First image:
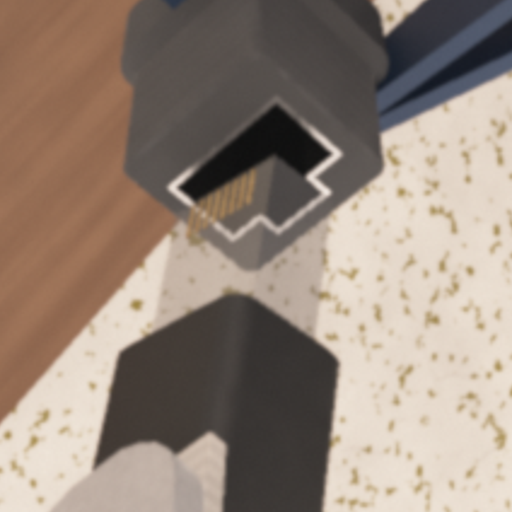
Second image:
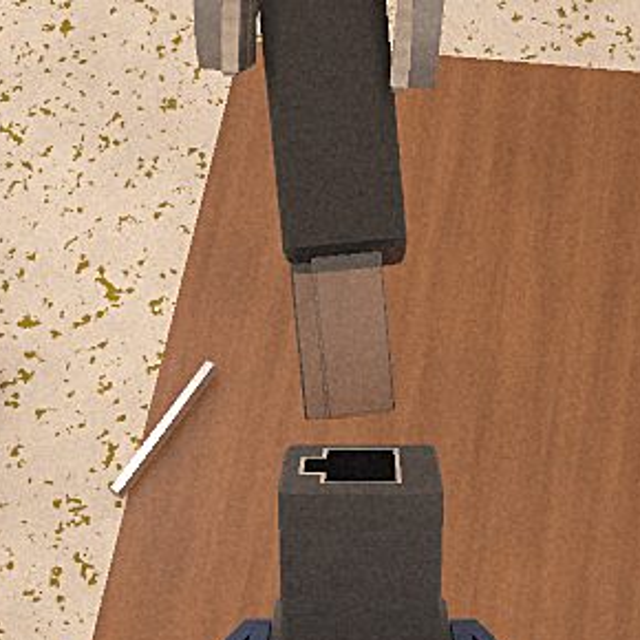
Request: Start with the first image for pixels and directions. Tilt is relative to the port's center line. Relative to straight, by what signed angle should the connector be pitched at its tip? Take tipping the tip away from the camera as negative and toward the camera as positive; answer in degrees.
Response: -15°

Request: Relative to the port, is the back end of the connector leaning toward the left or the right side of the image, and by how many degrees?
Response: Toward the left side, 7 degrees
